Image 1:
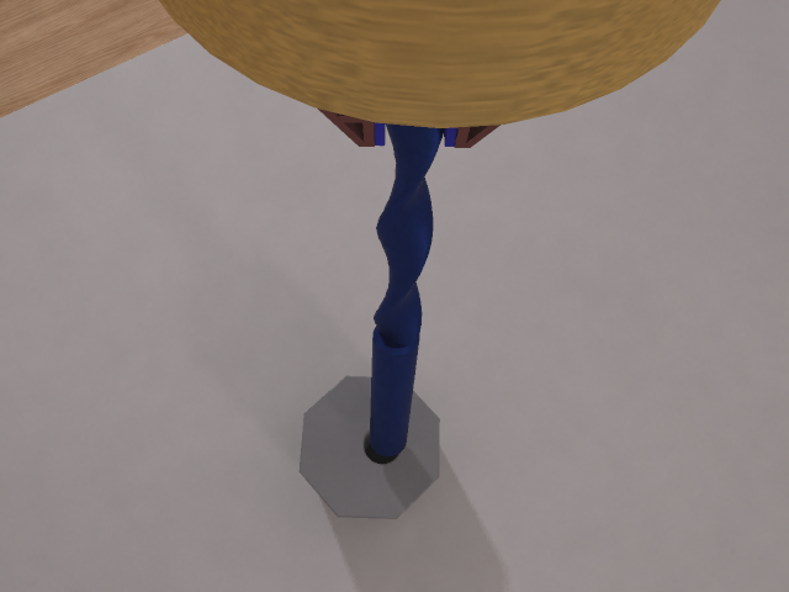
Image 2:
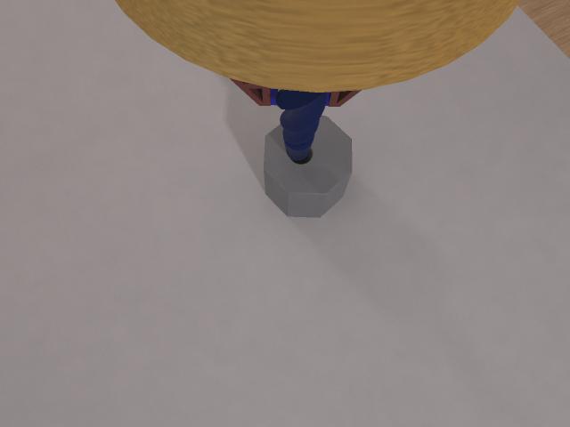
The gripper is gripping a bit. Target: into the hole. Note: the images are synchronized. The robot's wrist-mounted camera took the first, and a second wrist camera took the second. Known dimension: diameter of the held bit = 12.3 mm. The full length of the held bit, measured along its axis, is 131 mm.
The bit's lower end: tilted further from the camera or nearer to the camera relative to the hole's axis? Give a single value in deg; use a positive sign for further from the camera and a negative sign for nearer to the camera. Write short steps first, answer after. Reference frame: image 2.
If it were straight, the bit would be seen about 27° from end-on
It's seen about 6° from end-on
Its tail end leans 27 - 6 = 21° nearer to the camera, so its lower end points further from the camera
=> 21
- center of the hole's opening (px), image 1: [382, 444]
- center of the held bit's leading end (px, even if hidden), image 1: [388, 441]
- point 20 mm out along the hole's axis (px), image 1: [381, 438]
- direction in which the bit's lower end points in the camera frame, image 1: [-0.05, 0.65, 0.76]
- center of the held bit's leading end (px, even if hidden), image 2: [297, 149]
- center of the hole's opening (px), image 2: [300, 152]
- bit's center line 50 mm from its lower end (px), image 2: [298, 137]
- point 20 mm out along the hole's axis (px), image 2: [302, 134]
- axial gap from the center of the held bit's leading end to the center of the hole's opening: 5.7 mm
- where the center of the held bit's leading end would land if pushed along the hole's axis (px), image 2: [297, 154]
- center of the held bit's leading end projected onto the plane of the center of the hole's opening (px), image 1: [387, 442]
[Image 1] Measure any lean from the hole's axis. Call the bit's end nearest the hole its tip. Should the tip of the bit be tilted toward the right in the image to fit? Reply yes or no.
yes
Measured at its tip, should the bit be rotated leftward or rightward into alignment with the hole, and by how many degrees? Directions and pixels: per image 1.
Rightward, 2°
